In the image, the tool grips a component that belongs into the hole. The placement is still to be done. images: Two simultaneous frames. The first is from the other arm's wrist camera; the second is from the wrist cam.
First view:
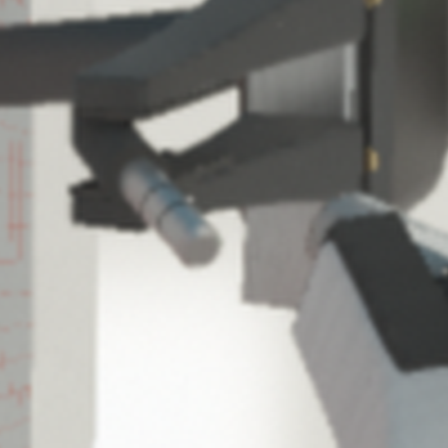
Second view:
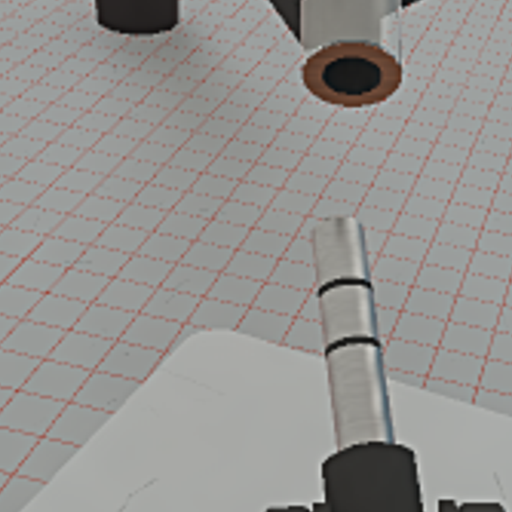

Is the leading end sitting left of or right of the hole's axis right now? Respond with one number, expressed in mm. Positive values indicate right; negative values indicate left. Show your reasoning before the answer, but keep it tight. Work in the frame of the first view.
Leading end at (202, 250), hole at (346, 236)
Gap along the axis ≈ 9.4 mm
Pushed straight in, it lands at (228, 269)
Its miss has a component of 117.6 px left
Scale that way ≈ 7.39 px/mm
Offset = 117.6 / 7.39 = 15.9 mm
Answer: -15.9
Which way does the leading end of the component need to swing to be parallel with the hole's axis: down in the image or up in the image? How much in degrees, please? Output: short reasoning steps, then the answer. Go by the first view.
Leading end at (202, 250)
50 mm back along its center line: (102, 138)
If it were straight, that would be at (95, 173)
The difference has a component of 35.0 px up in the image
At about 6.04 px/mm, that's 35.0 / 6.04 = 5.8 mm
Its tail end leans asin(5.8 / 50) = 7° that way, so its leading end points down in the image
Answer: 7 deg up
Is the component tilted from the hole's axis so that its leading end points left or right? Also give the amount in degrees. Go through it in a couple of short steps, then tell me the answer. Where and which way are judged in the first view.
Leading end at (202, 250)
50 mm back along its center line: (102, 138)
If it were straight, that would be at (95, 173)
The difference has a component of 5.8 px right
At about 5.95 px/mm, that's 5.8 / 5.95 = 1.0 mm
Its tail end leans asin(1.0 / 50) = 1° that way, so its leading end points left
Answer: 1 deg left
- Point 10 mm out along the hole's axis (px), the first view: (313, 219)
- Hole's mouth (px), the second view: (352, 75)
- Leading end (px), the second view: (336, 225)
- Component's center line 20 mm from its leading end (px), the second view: (356, 377)
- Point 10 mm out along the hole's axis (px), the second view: (352, 151)
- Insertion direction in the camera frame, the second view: [-0.03, -0.90, 0.44]
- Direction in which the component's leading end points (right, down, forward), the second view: [-0.14, -0.88, 0.45]
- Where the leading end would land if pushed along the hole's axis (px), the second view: (336, 159)
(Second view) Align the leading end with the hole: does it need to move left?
No
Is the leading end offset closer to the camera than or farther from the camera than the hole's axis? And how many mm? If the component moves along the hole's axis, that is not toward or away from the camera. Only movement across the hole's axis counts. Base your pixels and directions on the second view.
16.0 mm farther
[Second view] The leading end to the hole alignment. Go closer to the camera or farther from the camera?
Closer
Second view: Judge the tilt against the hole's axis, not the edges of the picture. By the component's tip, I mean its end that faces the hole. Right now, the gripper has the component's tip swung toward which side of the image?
Left
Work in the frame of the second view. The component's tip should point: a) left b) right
b
